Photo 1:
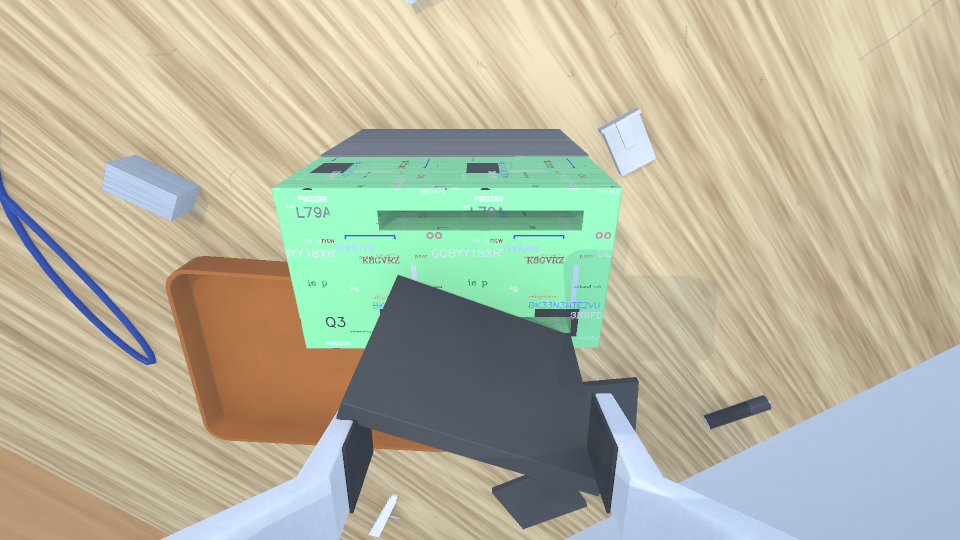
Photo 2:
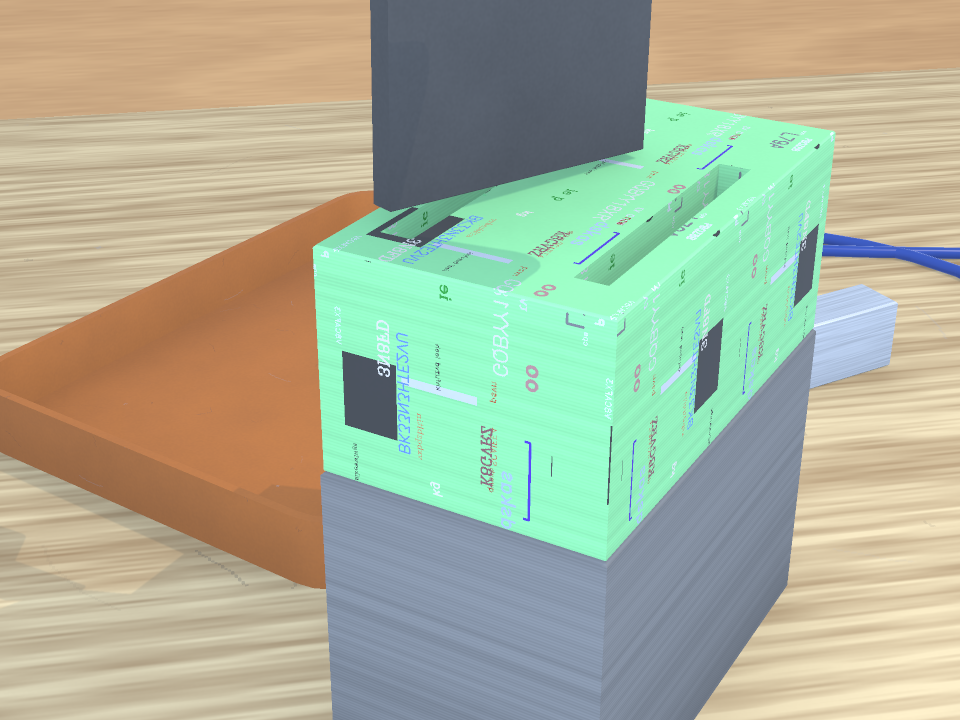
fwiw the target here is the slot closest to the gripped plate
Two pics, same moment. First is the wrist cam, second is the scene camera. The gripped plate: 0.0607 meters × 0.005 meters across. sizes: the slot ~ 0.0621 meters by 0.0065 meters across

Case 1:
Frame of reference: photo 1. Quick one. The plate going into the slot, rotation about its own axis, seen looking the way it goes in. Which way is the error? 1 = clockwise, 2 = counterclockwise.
1
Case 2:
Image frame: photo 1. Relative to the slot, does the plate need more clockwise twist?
No.
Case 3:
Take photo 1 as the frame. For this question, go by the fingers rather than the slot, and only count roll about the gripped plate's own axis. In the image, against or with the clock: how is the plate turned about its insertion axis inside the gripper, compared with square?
with the clock
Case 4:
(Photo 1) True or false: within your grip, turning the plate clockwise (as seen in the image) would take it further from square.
True
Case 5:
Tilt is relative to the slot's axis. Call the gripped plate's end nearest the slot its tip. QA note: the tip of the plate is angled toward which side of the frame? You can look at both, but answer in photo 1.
Right
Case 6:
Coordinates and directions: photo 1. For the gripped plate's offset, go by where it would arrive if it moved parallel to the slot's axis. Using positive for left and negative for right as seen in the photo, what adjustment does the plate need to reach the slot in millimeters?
+1.2 mm
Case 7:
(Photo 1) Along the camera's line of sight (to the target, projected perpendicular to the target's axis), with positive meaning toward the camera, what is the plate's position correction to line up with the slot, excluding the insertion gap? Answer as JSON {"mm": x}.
{"mm": -7.2}
